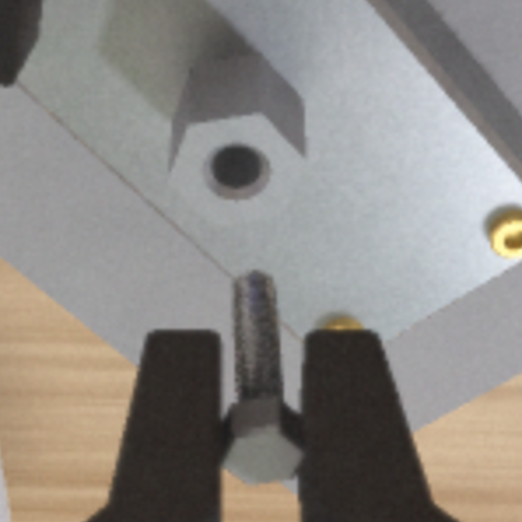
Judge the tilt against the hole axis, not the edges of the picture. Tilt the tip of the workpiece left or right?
Right
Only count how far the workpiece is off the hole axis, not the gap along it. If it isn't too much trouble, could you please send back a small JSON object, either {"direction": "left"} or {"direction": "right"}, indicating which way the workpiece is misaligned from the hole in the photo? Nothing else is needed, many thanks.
{"direction": "right"}
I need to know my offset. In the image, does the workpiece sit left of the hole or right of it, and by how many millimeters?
Right of it, 1.8 mm
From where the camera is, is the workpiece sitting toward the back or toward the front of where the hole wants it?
front
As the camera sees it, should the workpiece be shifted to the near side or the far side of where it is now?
the far side
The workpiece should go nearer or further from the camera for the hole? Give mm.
Further, 2.8 mm.
